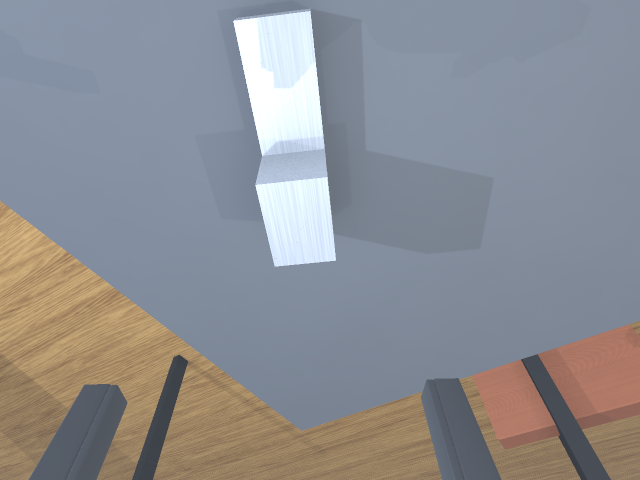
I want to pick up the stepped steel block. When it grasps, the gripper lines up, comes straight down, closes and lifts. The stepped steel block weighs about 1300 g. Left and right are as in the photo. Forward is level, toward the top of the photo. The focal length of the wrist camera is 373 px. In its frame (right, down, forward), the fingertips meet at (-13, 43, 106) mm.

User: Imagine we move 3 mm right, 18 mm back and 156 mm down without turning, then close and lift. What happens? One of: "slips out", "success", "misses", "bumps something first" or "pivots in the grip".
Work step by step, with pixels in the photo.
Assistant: Open fingertips: (232, 184) and (363, 184)
Their height above the table: 22 mm
Way in: clear.
The fingers overlap it by 30 mm from their tips.
Width at the pads: 41 mm
Once gripped, the pads press on it about 5° from head-on.
Weight: about 1300 g
Center of mass: (296, 178), 4 mm horizontally from the middle of where it's gripped
The pads can hold that.
Answer: success

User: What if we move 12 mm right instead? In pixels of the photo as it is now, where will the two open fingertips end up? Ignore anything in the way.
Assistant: (168, 392) and (465, 386)

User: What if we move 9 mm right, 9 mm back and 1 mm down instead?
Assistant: (164, 405) and (445, 399)

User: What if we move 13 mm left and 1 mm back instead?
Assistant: (76, 396) and (376, 391)

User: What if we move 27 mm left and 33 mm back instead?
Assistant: (73, 449) and (328, 443)

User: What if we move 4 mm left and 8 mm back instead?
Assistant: (119, 409) and (406, 403)

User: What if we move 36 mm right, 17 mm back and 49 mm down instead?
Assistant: (271, 303) and (472, 301)

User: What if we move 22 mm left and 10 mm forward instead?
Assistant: (29, 375) and (349, 369)
